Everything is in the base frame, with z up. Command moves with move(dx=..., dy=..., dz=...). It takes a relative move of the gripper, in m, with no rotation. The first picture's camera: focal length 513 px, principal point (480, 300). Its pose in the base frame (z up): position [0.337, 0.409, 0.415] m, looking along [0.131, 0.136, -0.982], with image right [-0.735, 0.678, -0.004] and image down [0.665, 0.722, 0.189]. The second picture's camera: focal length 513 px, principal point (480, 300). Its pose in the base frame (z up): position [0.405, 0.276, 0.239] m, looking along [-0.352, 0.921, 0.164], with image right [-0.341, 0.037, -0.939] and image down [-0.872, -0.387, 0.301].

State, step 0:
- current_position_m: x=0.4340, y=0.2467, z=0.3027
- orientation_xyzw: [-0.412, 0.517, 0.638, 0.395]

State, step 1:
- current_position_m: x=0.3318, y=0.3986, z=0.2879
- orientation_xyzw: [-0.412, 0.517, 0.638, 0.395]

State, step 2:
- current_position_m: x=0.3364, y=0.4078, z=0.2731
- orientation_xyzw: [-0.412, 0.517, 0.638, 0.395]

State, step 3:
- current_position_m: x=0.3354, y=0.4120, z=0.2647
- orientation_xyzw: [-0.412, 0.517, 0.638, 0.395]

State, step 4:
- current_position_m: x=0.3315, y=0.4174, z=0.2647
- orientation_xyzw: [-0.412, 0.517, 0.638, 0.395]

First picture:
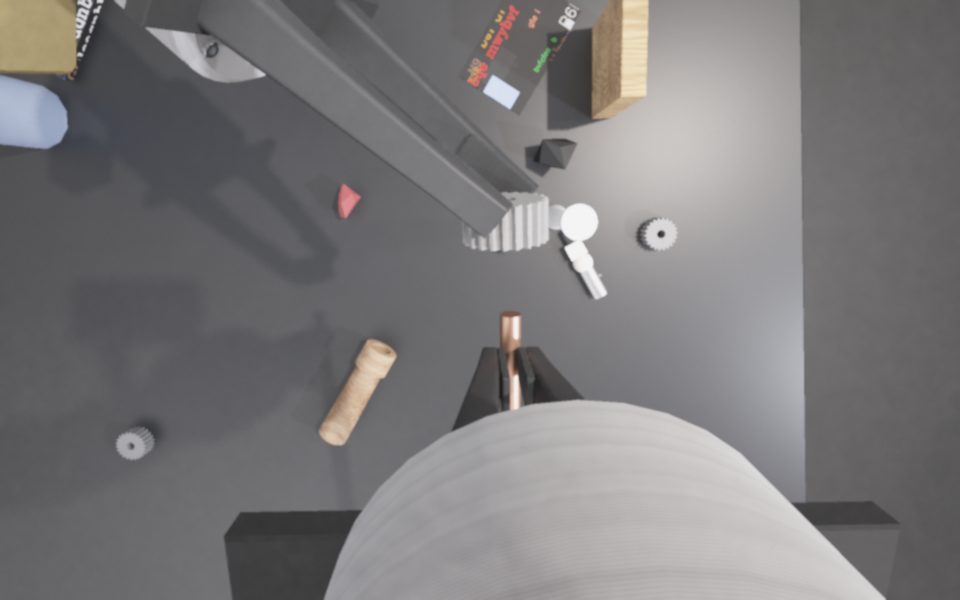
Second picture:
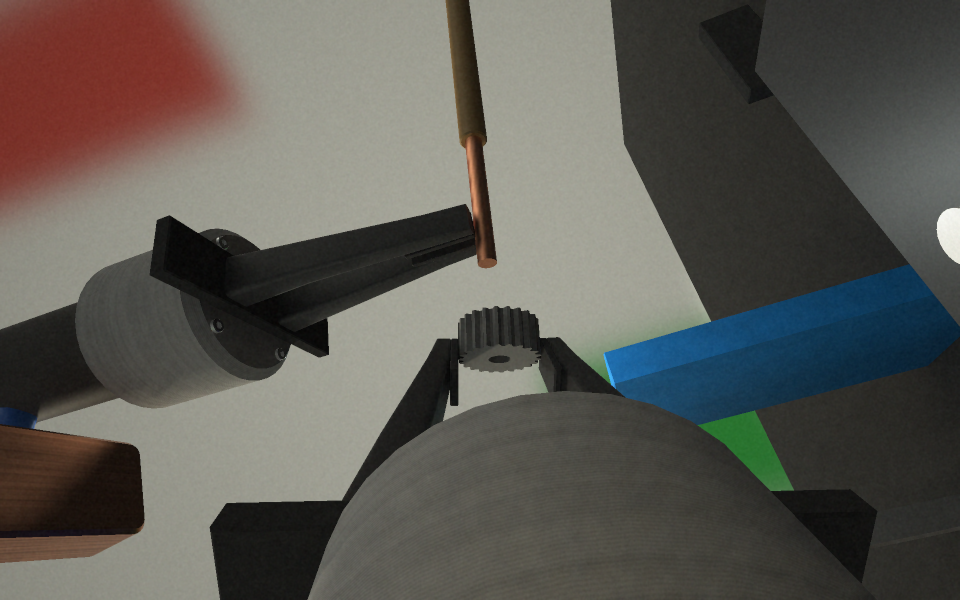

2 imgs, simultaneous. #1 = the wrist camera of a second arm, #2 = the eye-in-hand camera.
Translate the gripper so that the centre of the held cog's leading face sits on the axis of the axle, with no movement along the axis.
move(dx=-0.0009, dy=0.0010, dz=0.0015)
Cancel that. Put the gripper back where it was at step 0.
move(dx=0.1025, dy=-0.1707, dz=0.0380)
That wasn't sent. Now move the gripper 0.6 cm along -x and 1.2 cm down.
move(dx=-0.0060, dy=0.0000, dz=-0.0120)
